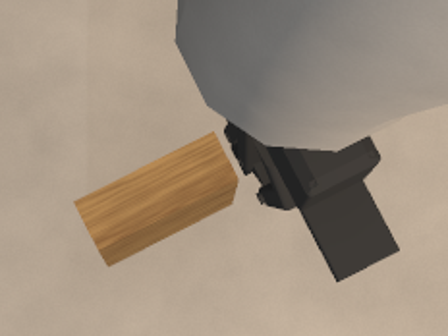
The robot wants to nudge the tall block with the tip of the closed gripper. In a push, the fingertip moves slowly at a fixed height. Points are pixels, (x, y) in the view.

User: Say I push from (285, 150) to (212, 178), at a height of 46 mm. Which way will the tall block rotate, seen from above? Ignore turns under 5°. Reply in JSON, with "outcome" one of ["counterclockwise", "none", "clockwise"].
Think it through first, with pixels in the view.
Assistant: In the view, it goes mostly left.
The center of mass is at (157, 203).
The push's line passes through the center of mass.
Pushing left, through the center of mass, slides it with almost no turn.
Answer: {"outcome": "none"}
